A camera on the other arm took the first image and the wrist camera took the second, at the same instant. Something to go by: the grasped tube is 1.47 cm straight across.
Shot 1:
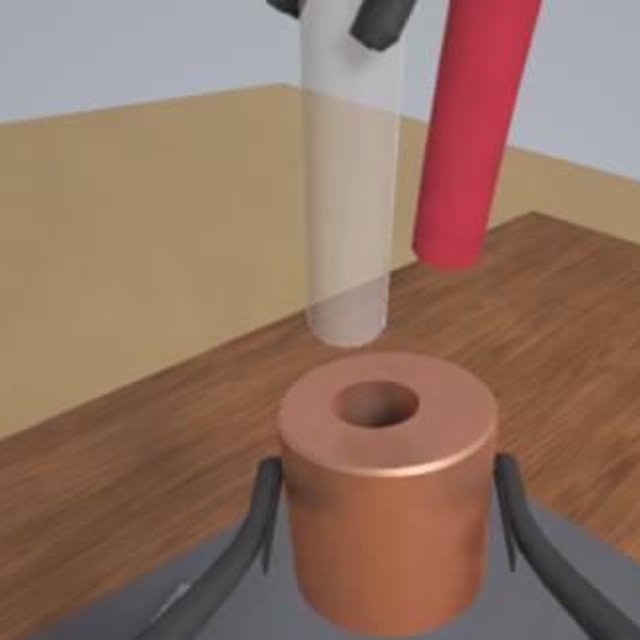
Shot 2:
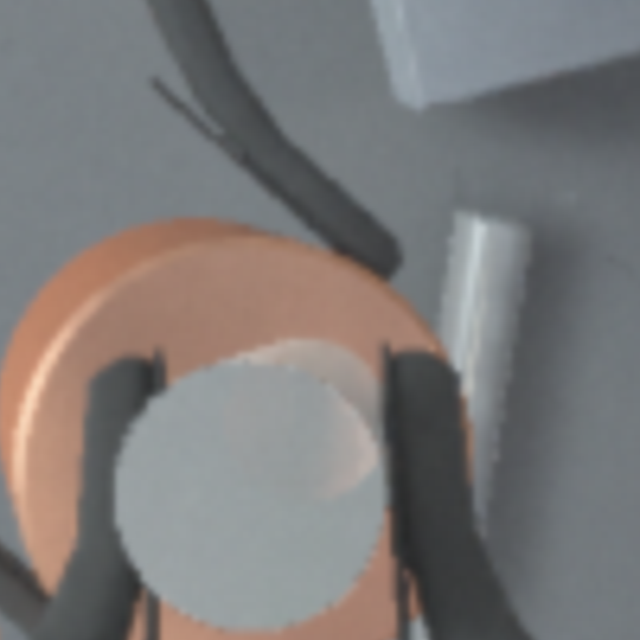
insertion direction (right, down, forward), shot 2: [-0.12, -0.10, 0.99]
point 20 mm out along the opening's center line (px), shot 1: (372, 316)
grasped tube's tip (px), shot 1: (346, 324)
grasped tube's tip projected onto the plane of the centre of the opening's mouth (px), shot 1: (351, 413)
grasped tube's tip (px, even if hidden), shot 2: (306, 419)
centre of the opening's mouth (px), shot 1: (375, 403)
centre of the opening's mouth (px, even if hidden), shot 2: (267, 456)
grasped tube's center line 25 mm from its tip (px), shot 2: (295, 434)
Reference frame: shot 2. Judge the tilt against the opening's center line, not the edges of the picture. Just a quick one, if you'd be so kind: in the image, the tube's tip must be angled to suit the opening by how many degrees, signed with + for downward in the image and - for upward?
-4°
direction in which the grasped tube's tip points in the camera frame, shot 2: [0.07, -0.03, 1.00]
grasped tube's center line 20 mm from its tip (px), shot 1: (348, 231)
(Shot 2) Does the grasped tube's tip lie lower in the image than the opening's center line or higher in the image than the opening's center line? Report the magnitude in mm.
6 mm higher
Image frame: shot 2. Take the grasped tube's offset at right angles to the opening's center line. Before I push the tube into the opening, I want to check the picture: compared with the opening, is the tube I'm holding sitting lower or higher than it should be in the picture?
higher
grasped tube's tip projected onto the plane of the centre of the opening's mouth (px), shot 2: (272, 394)
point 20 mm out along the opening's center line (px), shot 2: (300, 487)
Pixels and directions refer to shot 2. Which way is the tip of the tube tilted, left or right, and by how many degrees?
Right, 11 degrees
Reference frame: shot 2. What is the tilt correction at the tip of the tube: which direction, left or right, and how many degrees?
Left, 11°
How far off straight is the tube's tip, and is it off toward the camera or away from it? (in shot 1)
12°, away from the camera
